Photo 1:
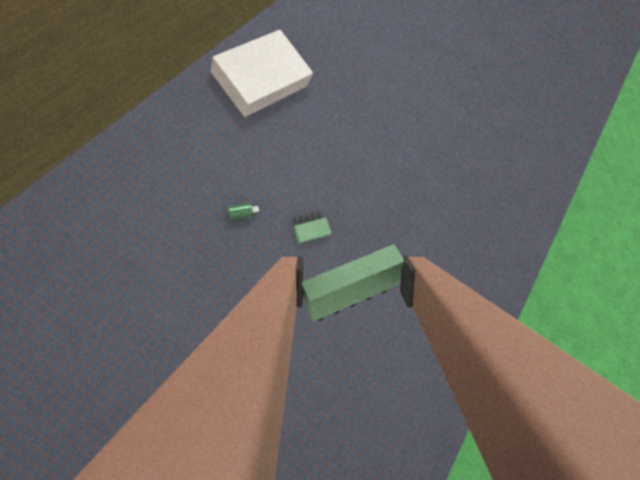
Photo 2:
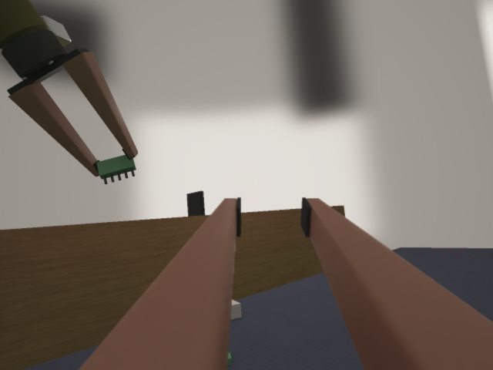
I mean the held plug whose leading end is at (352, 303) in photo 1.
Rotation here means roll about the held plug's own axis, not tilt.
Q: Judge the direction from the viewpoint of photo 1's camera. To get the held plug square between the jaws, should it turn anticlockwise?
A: no

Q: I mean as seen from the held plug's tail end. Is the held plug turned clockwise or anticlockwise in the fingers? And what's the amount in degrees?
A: 23 deg anticlockwise

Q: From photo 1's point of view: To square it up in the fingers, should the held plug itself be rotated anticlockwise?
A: no
